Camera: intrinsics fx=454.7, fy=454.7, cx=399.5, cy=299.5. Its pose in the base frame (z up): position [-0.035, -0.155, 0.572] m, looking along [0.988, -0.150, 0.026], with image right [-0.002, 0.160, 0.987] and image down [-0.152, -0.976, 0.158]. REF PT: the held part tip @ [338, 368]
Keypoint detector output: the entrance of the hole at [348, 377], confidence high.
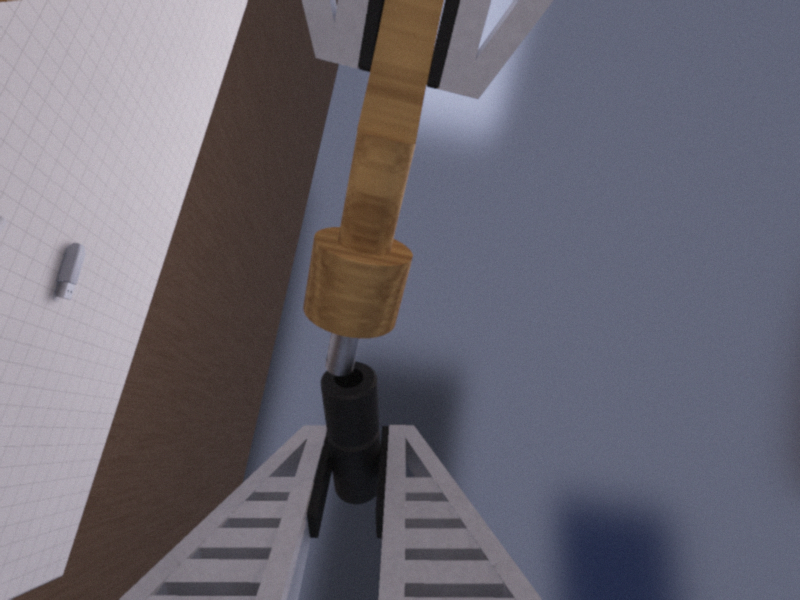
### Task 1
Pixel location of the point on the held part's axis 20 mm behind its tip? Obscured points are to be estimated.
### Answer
[367, 228]
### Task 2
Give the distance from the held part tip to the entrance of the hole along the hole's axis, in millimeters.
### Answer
2
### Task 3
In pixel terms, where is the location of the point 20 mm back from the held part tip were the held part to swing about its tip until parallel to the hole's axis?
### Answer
[324, 230]
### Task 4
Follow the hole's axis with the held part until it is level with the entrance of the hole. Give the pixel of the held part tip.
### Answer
[340, 379]
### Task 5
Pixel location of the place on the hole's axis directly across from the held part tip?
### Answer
[347, 366]
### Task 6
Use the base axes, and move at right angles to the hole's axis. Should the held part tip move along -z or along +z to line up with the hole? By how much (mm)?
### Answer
1 mm +z
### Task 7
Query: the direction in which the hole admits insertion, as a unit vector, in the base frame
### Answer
[0.40, -0.90, 0.15]
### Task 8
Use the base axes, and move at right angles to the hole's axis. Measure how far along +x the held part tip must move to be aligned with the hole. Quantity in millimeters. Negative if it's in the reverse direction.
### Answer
0
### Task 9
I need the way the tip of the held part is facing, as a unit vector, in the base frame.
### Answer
[0.28, -0.96, -0.07]
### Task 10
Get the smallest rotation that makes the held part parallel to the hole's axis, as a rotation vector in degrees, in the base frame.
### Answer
[-12, -4, 7]
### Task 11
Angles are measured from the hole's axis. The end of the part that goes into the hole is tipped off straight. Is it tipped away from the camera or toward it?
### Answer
toward
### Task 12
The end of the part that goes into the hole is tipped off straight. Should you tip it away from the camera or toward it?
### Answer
away
